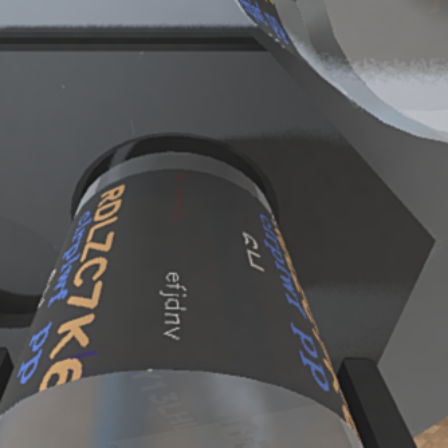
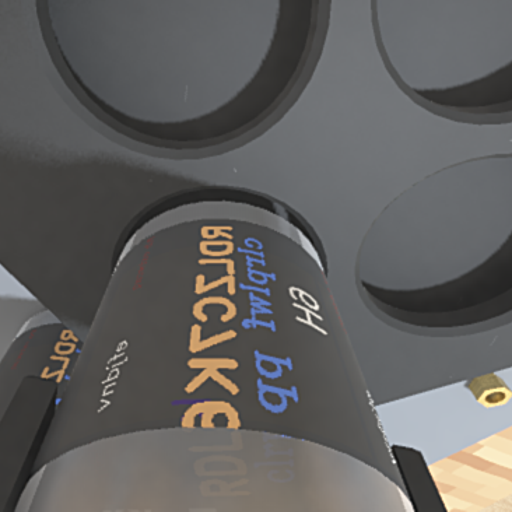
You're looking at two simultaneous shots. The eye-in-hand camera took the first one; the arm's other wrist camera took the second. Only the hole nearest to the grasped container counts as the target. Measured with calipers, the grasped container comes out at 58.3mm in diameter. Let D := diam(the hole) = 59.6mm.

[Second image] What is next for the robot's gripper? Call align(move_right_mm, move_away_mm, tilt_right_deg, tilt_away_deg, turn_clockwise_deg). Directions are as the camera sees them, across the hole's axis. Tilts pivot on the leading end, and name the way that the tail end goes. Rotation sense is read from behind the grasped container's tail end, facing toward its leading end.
align(-0.2, 0.7, 0, 0, 0)
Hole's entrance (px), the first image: (173, 223)
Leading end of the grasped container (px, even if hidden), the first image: (173, 231)
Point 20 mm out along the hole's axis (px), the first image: (172, 279)
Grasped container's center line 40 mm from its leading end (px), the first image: (172, 380)
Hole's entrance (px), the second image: (218, 280)
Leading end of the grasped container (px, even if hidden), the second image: (219, 284)
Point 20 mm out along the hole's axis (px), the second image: (217, 338)
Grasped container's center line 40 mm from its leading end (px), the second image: (216, 440)
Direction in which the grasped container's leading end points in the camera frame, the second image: [0.03, -0.44, 0.90]
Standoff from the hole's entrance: 2.6 mm
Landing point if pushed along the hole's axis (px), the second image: (219, 278)
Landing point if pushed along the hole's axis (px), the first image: (174, 225)
